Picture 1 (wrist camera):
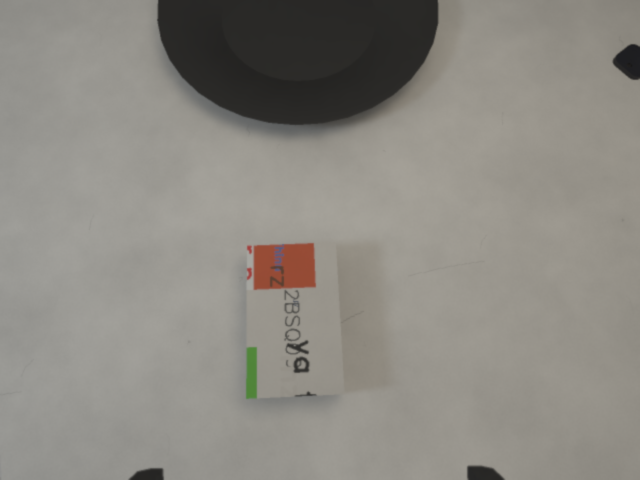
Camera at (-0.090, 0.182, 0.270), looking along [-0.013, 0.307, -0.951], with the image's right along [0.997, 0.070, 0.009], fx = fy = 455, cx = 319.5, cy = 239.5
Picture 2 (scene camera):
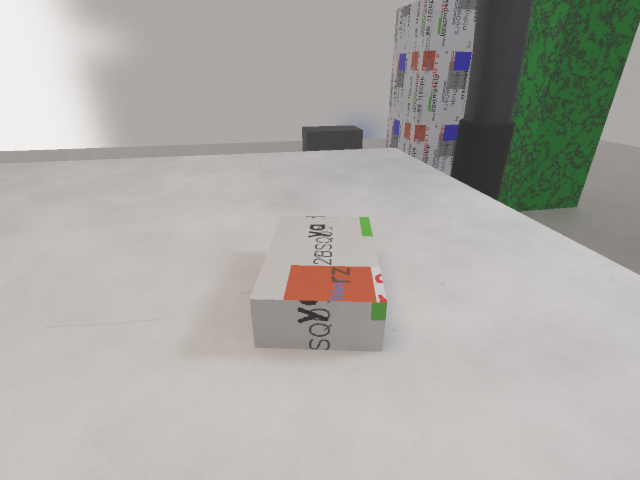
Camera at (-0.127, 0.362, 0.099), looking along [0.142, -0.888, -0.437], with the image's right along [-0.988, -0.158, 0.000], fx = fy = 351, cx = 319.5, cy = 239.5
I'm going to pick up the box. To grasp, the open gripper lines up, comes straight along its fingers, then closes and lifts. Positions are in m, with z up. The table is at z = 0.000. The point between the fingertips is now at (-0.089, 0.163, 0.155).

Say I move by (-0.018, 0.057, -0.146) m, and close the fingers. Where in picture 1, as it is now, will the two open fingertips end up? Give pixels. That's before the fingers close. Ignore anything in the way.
(231, 314) and (352, 313)

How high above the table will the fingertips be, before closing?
0.009 m

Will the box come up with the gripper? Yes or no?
Yes
